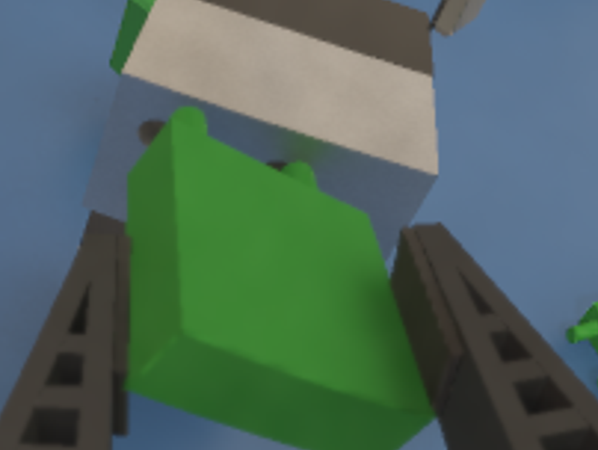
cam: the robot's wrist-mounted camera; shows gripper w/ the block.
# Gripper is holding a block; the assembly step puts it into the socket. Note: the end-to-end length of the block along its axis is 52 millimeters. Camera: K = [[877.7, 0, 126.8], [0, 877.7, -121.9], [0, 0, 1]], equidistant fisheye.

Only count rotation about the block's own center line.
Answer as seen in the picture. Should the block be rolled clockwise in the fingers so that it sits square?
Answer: No

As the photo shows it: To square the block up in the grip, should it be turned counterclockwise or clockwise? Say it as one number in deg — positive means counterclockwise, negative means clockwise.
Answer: 31

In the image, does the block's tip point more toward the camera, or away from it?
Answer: Away

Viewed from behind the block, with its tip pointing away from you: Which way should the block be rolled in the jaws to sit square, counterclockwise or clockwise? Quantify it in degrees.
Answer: Counterclockwise, 31°
